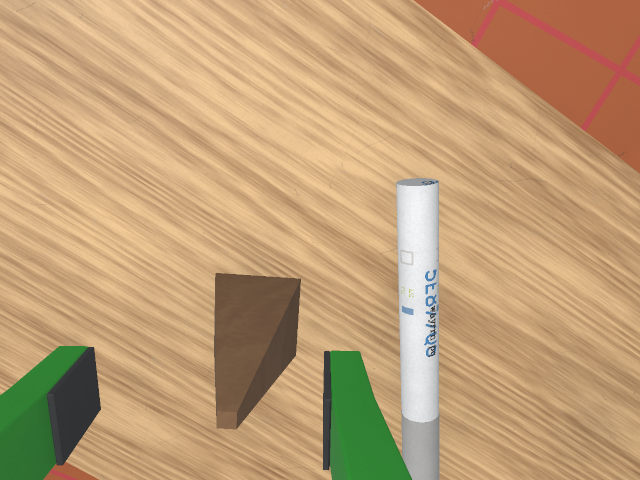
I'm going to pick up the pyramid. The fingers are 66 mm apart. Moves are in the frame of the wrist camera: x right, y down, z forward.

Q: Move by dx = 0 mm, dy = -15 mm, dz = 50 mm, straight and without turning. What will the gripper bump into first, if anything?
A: Nothing

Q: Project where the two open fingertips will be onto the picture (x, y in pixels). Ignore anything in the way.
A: [152, 307] and [323, 310]

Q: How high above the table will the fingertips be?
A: 18 mm
